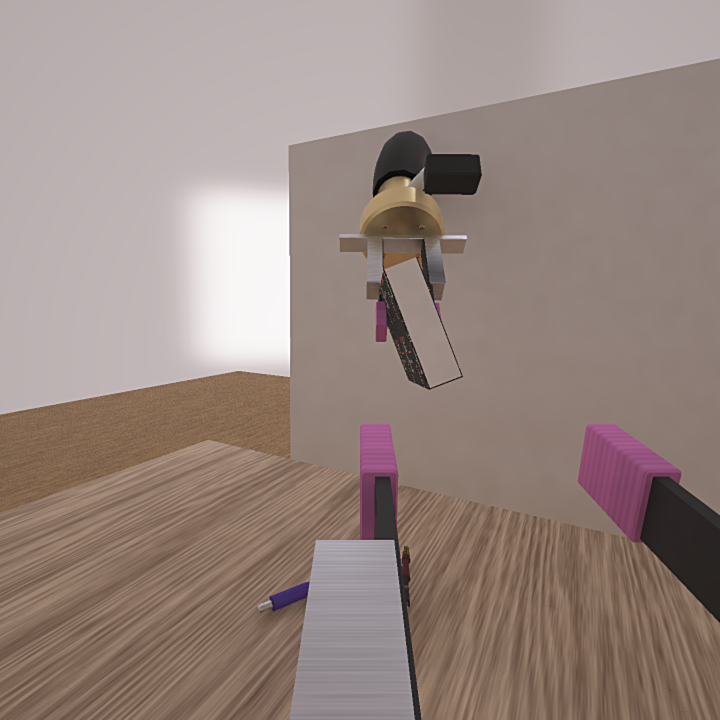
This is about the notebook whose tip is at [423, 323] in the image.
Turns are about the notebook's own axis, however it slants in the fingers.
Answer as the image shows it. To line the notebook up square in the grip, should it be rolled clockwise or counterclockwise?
clockwise

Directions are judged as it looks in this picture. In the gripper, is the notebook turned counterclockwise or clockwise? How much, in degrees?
22 degrees counterclockwise

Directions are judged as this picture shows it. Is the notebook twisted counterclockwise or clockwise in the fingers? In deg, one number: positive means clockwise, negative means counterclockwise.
-22

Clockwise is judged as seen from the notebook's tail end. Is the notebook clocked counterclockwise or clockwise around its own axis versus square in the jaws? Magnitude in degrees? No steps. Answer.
22 degrees clockwise
